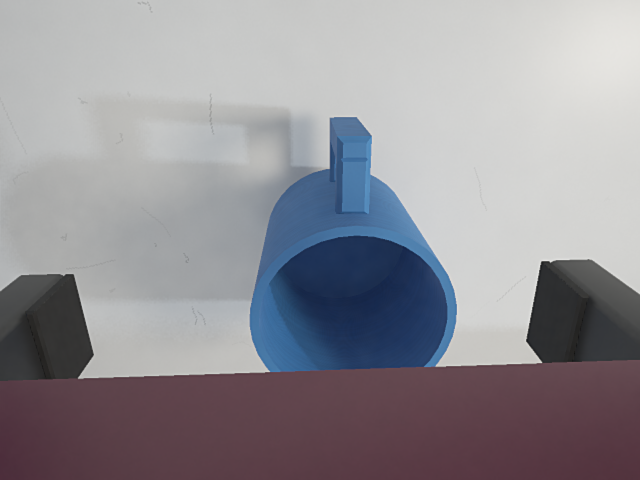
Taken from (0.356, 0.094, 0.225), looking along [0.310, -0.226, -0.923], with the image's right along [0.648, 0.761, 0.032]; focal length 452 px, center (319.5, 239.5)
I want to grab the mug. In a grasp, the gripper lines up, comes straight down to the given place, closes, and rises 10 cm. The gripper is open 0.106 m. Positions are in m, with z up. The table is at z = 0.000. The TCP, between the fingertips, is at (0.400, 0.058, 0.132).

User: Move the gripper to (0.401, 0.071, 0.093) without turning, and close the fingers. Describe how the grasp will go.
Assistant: The fingers miss it, and close on air.

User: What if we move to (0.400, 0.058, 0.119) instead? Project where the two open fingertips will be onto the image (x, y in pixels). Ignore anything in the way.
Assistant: (108, 288) and (509, 276)

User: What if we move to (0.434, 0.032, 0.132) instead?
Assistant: (126, 453) and (512, 439)
